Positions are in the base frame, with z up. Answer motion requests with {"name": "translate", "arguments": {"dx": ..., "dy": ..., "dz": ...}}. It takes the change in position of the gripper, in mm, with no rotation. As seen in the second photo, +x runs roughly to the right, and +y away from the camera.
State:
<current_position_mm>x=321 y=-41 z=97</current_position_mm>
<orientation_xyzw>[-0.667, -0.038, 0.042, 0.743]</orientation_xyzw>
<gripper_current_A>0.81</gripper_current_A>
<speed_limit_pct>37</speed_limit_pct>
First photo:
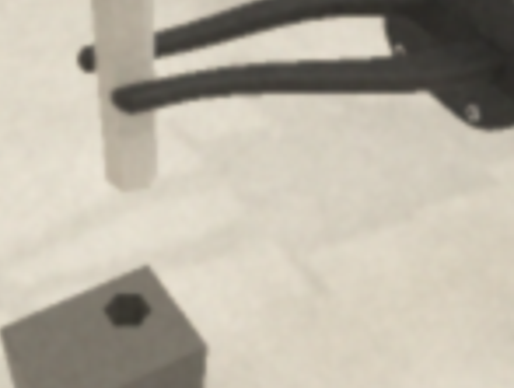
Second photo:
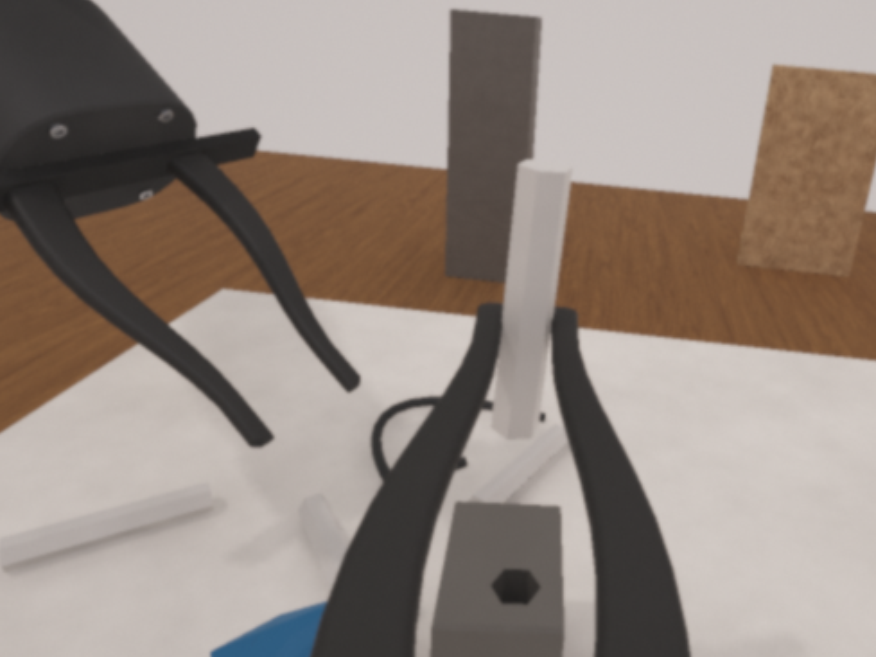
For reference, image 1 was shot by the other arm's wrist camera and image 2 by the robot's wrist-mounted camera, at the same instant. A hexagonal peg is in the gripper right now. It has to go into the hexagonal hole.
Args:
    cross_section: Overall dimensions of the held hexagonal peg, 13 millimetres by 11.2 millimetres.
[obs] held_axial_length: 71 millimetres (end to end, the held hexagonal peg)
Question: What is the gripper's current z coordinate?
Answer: 97

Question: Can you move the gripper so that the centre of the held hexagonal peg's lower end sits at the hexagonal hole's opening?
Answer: {"name": "translate", "arguments": {"dx": 3, "dy": 2, "dz": -56}}
